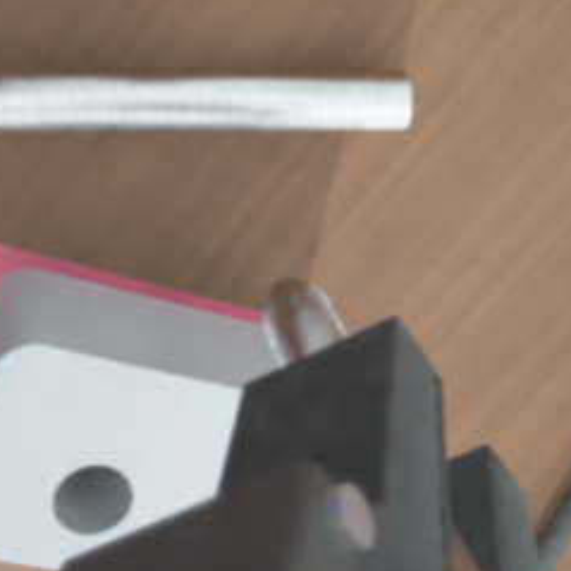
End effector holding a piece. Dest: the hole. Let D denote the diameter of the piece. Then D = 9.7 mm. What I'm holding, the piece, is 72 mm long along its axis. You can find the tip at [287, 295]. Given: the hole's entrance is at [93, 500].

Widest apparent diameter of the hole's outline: 83 px
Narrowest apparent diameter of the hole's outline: 68 px
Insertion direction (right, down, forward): [-0.28, -0.29, 0.91]
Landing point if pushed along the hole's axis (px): [285, 291]
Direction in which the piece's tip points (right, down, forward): [-0.25, -0.36, 0.90]
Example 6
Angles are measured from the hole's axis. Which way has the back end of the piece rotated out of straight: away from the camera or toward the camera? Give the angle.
Away from the camera, 3°
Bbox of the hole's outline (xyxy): [52, 464, 133, 535]
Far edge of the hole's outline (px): [106, 531]
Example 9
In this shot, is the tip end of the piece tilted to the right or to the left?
It's tilted to the right.
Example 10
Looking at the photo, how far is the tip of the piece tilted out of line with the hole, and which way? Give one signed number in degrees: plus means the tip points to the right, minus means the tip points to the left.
3°
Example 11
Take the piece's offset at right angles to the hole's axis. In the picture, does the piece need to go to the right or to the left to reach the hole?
It needs to go to the left.
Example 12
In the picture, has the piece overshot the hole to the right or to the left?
It has overshot to the right.
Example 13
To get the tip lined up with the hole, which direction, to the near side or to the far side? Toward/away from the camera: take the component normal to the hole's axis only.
Far side
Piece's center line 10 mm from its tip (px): [303, 328]
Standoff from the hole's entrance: 1 mm
